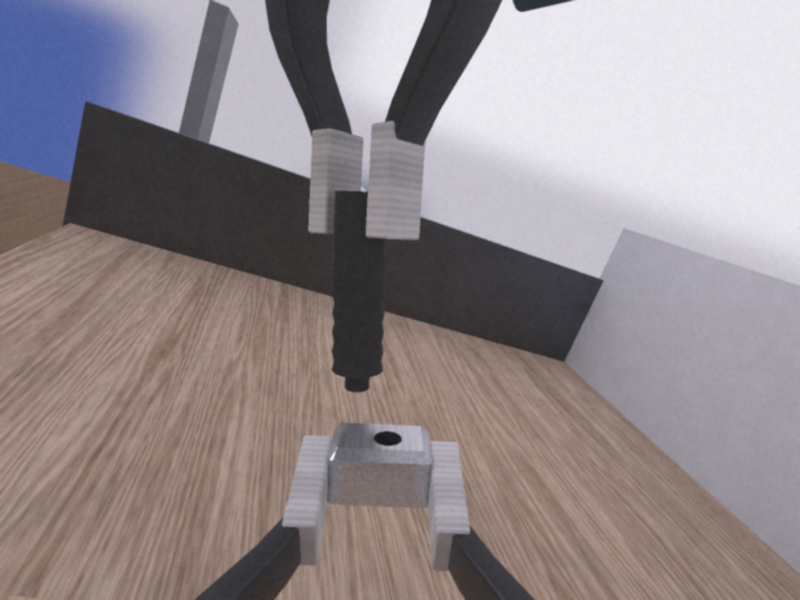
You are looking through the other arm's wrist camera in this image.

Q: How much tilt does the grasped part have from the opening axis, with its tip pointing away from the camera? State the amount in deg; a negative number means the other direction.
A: -3
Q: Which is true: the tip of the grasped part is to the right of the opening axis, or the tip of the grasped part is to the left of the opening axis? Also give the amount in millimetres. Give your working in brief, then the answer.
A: Tip at (357,387), opening at (387,438)
Gap along the axis ≈ 6.0 mm
Pushed straight in, it lands at (356,405)
Its miss has a component of 32.8 px to the left
Scale that way ≈ 3.35 px/mm
Offset = 32.8 / 3.35 = 9.8 mm
Final answer: Left, 9.8 mm
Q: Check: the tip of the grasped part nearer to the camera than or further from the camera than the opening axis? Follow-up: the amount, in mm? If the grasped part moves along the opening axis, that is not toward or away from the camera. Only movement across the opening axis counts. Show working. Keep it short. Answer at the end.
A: Tip at (357,387), opening at (387,438)
Gap along the axis ≈ 6.0 mm
Pushed straight in, it lands at (356,405)
Its miss has a component of 31.7 px further from the camera
Scale that way ≈ 1.63 px/mm
Offset = 31.7 / 1.63 = 19.4 mm
Final answer: Further, 19.4 mm
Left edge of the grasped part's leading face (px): (344,387)
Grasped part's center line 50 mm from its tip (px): (360,227)
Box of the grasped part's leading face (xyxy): [344, 383, 369, 392]
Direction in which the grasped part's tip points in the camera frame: [-0.03, 0.98, 0.21]
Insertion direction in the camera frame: [-0.06, 0.97, 0.25]
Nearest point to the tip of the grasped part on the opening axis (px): (388,418)
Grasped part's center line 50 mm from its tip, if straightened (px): (363,228)
